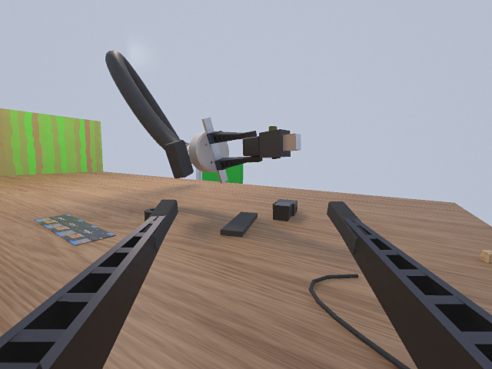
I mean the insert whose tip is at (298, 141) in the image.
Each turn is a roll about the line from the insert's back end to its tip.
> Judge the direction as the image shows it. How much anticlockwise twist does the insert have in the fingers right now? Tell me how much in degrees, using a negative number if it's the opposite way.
-17.7
